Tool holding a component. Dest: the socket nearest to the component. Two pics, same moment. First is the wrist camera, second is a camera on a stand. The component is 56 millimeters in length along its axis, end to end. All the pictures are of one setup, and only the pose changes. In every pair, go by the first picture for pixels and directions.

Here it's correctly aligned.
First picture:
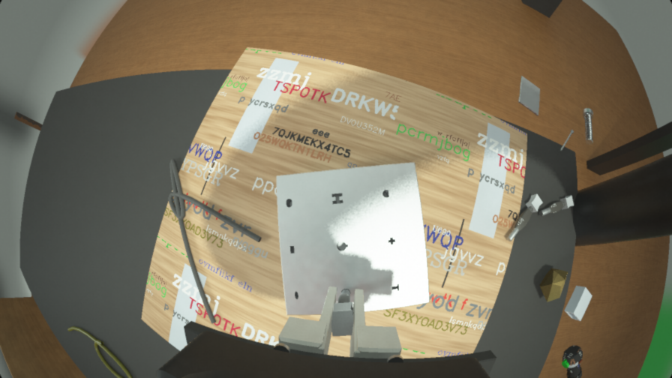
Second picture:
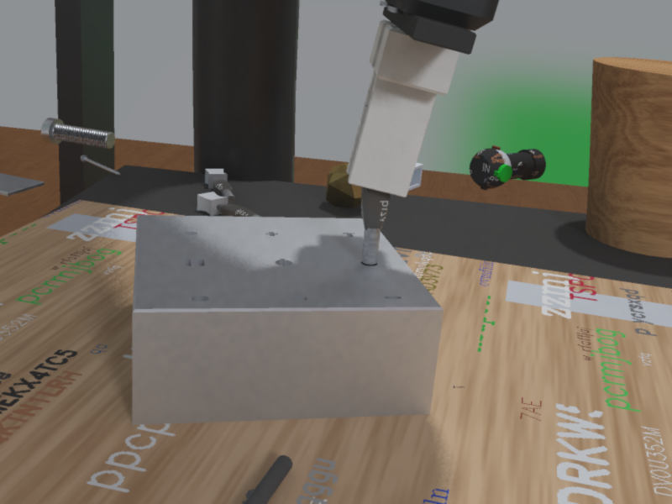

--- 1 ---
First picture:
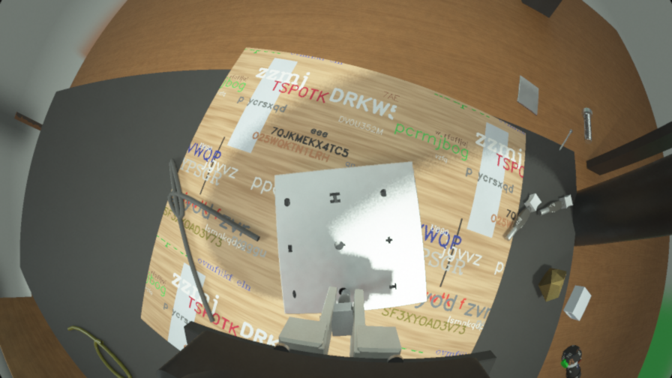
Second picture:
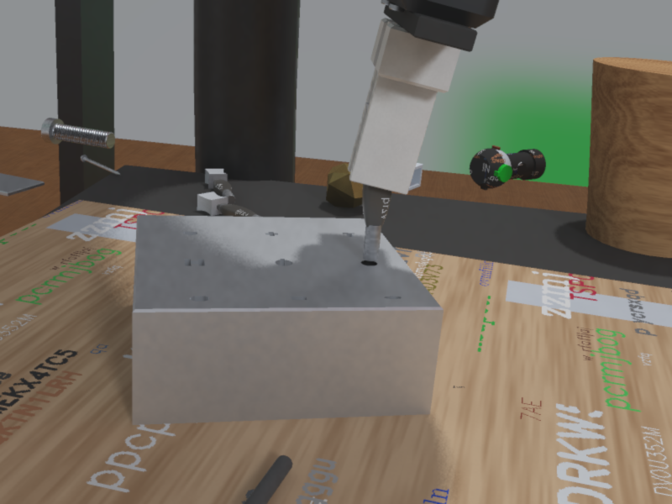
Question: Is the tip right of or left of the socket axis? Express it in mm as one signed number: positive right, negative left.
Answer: 1.8
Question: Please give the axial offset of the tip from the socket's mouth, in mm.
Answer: 1.0 mm

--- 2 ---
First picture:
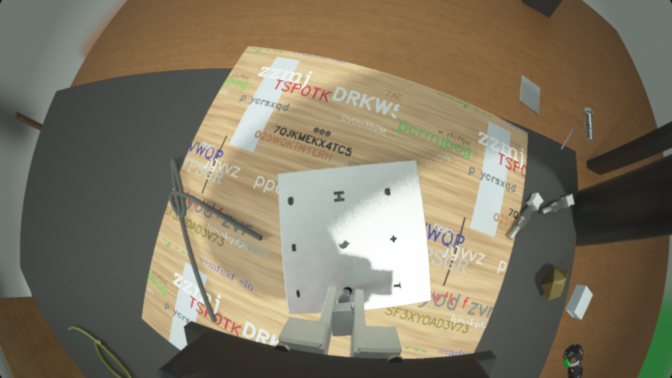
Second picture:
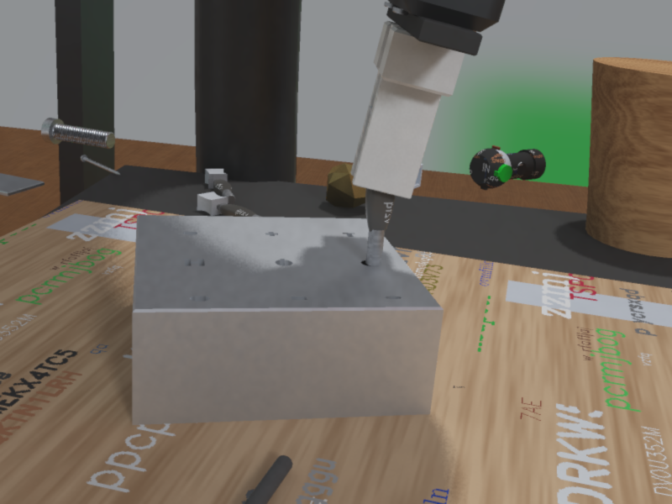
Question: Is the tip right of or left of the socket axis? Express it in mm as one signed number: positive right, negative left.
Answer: -1.1
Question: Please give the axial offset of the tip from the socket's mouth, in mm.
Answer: 0.3 mm

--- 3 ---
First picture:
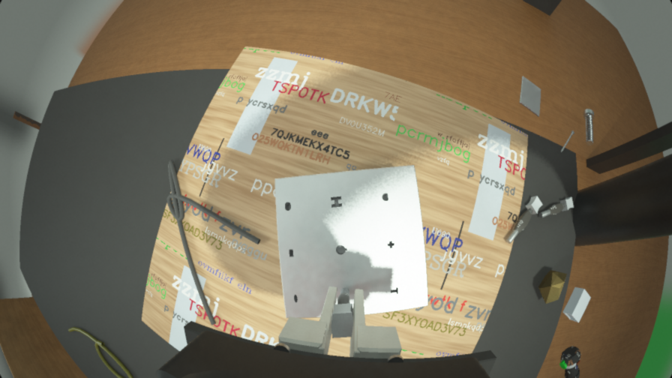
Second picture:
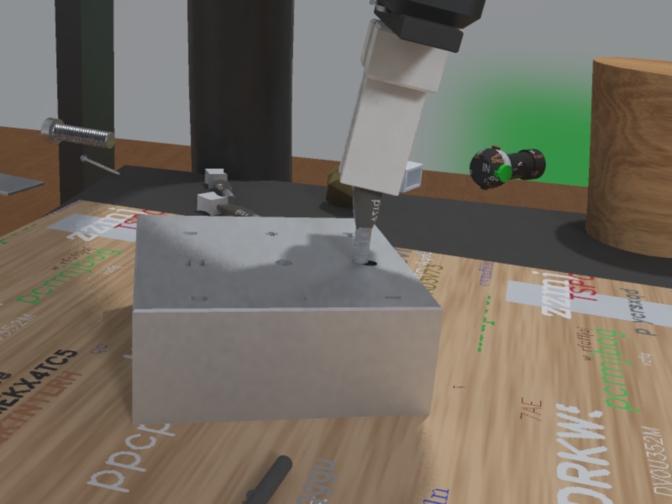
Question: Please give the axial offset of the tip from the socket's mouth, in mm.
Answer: 0.6 mm
